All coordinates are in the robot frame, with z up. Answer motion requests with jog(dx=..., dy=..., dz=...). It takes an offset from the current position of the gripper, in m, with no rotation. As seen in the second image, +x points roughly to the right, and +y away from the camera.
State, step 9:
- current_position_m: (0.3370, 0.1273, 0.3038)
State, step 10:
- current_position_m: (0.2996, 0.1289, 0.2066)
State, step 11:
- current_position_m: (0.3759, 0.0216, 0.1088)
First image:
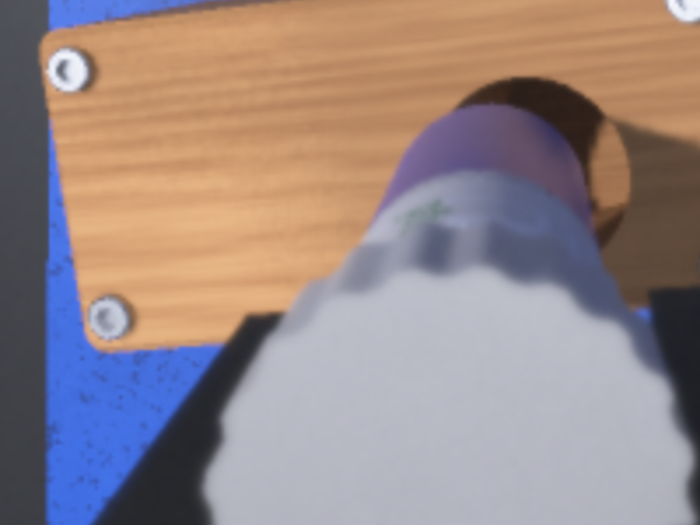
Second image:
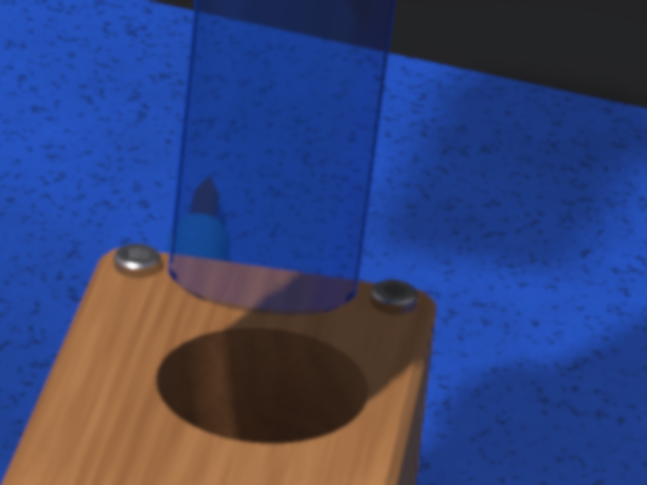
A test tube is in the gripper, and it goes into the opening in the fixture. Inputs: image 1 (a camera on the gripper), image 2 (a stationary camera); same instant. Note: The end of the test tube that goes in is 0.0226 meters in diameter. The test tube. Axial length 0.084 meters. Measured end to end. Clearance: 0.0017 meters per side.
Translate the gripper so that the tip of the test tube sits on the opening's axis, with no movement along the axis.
jog(dx=0.0009, dy=0.0011, dz=0.0000)
